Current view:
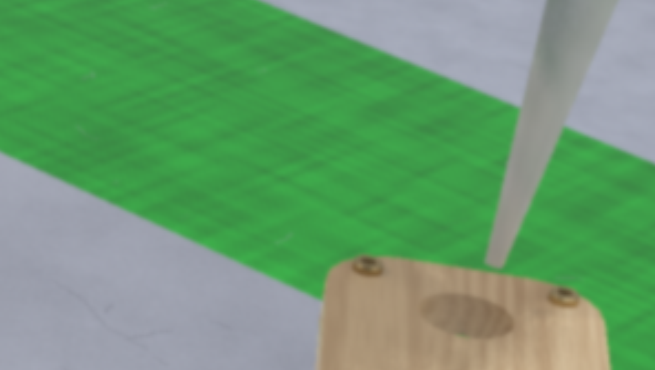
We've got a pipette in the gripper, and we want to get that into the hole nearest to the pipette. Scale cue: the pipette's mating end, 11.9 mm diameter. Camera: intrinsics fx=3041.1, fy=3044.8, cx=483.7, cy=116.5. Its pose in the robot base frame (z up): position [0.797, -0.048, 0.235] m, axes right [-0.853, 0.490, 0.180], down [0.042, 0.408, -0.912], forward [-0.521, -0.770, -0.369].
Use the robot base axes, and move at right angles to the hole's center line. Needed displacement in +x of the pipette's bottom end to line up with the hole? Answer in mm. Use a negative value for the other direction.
3.1
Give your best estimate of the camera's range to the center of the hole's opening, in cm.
41.1 cm
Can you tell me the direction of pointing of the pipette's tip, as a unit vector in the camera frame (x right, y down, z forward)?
[-0.31, 0.94, 0.15]
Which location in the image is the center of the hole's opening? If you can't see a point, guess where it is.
[466, 315]
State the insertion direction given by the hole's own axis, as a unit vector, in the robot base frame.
[0.00, 0.00, -1.00]
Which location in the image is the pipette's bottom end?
[493, 264]
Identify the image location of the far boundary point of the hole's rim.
[470, 295]
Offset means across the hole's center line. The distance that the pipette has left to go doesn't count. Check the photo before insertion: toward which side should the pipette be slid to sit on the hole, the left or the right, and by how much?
The left, 2.2 mm
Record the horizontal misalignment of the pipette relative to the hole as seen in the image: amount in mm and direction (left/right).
2.2 mm right
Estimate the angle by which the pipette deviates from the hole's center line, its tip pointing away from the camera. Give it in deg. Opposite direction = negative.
-13
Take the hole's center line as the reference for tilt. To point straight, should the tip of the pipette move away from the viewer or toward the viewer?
away
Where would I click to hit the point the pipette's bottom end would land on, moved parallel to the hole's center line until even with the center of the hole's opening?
[484, 312]
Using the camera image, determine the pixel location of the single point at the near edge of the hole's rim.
[462, 336]
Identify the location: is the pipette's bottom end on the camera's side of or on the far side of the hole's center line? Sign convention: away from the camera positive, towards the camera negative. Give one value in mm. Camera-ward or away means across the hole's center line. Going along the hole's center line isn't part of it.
2.2
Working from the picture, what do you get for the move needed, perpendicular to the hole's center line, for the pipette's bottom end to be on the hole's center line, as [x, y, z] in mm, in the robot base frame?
[3.1, 0.6, 0.0]
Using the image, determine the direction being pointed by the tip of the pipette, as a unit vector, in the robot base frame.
[0.22, 0.12, -0.97]
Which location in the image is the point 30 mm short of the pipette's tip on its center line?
[563, 54]
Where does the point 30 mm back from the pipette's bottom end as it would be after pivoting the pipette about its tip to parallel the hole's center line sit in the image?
[535, 60]
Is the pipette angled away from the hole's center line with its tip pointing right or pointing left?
left
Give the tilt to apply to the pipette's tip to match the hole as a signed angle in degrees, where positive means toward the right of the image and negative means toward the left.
+7°
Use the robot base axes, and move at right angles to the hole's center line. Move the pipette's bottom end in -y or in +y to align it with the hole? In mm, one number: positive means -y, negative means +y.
-0.6
